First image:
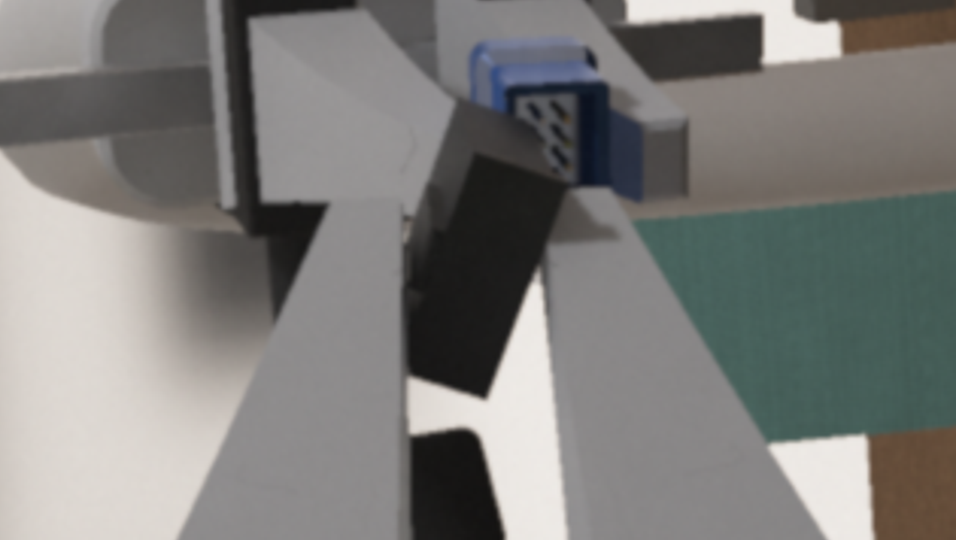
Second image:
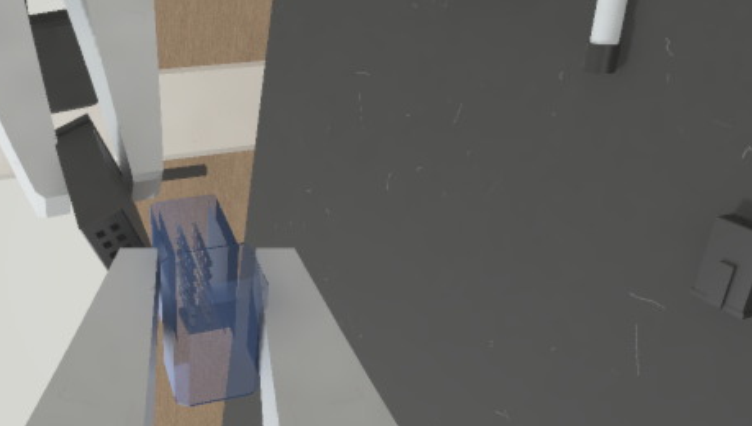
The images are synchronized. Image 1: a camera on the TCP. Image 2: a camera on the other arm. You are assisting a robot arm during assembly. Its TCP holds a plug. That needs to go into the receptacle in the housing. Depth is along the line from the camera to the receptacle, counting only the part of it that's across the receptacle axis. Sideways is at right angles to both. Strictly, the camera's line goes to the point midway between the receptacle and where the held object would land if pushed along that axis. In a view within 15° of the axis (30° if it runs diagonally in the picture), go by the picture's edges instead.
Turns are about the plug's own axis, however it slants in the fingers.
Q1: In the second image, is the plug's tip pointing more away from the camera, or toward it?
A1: Toward
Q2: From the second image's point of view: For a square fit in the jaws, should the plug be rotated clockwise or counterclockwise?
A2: Clockwise
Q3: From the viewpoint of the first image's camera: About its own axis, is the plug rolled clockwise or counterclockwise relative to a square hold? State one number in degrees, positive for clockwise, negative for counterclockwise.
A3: 22
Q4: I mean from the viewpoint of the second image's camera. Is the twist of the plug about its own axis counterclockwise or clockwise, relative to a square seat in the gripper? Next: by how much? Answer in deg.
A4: 22 degrees counterclockwise
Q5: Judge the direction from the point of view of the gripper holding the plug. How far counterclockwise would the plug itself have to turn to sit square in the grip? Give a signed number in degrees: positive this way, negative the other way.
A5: 22
